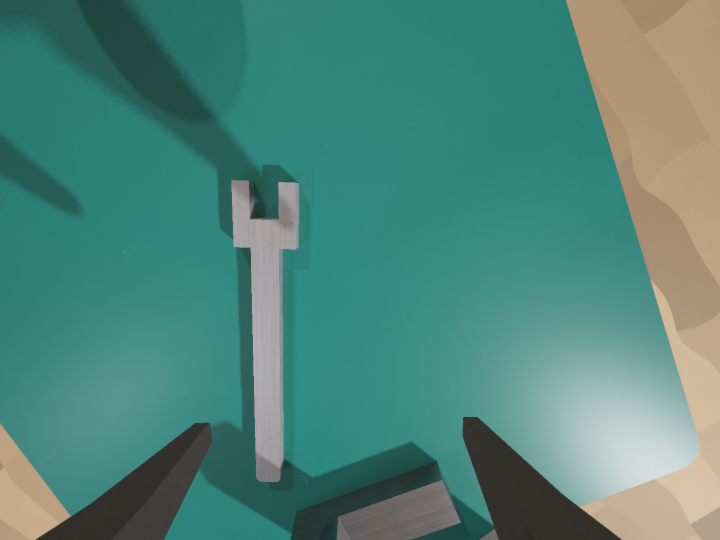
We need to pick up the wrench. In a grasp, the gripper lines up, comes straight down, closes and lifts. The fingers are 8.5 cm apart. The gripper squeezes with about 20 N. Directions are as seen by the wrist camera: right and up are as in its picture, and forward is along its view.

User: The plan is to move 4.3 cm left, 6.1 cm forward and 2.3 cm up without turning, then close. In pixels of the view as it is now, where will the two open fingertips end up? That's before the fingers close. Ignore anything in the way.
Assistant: [173, 333] and [343, 329]

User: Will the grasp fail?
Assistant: No.

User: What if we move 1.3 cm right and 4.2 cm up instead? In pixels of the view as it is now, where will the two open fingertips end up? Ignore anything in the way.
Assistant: [249, 308] and [500, 302]

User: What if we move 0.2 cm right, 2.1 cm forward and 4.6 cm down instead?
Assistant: [237, 526] and [453, 521]

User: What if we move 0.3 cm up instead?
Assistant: [211, 421] and [462, 415]

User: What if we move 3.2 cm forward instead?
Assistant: [240, 398] and [442, 394]

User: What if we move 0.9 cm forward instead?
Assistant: [220, 420] and [456, 415]

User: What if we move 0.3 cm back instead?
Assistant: [207, 435] and [465, 429]

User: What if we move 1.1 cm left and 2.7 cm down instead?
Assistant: [179, 510] and [430, 505]
